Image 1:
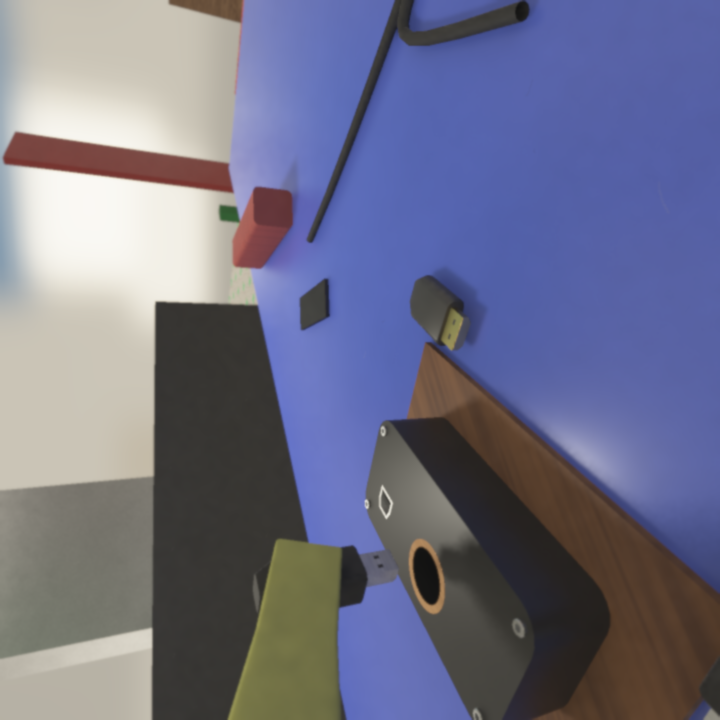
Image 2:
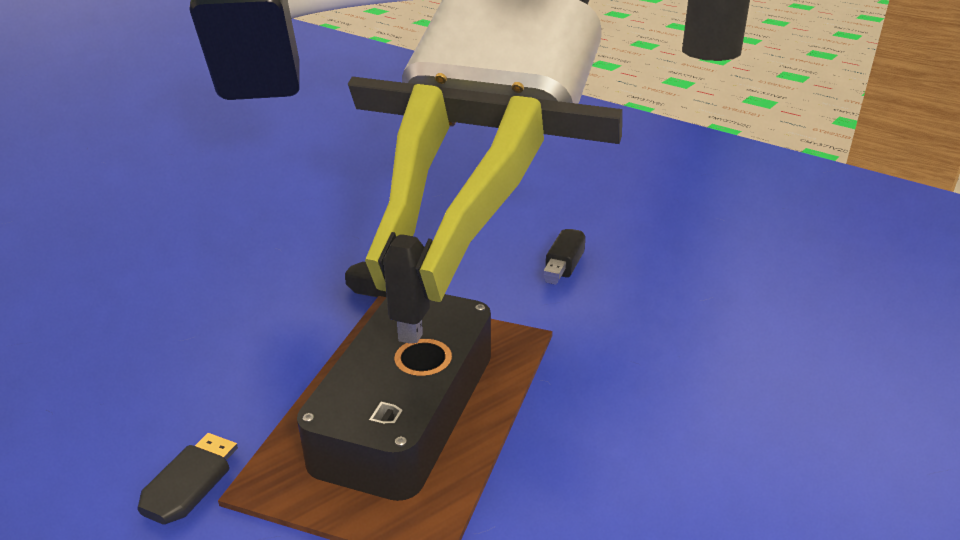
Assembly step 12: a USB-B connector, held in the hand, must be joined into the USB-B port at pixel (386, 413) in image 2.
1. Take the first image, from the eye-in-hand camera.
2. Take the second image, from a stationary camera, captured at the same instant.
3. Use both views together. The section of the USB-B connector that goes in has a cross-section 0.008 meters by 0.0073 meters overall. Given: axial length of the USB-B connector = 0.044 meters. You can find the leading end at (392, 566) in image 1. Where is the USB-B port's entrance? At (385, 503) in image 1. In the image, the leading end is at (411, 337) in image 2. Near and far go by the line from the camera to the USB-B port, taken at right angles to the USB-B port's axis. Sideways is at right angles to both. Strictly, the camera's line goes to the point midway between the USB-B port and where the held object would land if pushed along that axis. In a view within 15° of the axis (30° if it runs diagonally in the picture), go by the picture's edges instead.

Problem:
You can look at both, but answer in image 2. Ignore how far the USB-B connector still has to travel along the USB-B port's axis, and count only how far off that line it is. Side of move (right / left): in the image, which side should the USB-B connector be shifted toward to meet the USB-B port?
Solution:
Left
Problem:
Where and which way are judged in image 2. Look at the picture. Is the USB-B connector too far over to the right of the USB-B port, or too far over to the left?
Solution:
right
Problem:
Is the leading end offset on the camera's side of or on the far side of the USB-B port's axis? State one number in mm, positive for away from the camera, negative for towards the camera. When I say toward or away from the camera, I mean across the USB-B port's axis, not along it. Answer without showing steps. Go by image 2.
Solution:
28.9
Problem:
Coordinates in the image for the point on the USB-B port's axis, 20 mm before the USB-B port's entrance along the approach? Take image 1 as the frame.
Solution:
(336, 509)
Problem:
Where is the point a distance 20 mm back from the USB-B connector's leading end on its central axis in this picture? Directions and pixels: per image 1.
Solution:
(333, 578)
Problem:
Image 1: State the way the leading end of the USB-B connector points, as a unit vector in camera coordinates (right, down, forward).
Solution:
[0.92, -0.01, 0.39]
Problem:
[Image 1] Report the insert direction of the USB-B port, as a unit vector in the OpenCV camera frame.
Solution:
[0.92, -0.01, 0.39]
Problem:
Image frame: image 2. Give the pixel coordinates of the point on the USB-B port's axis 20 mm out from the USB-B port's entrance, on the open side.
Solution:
(382, 371)
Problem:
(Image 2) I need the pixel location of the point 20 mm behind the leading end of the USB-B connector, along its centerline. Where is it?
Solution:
(408, 295)
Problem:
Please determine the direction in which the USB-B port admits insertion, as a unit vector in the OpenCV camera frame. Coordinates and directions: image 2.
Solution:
[0.01, 0.83, 0.55]
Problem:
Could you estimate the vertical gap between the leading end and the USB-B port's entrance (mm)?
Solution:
11.5
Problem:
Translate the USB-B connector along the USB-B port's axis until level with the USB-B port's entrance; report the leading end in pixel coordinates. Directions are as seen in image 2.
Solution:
(412, 360)
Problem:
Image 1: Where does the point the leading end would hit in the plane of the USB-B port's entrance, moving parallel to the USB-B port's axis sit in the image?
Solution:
(423, 560)
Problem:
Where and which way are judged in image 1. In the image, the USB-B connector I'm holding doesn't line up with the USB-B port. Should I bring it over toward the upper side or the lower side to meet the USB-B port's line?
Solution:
upper
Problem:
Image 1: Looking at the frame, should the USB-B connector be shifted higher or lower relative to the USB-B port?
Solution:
Higher
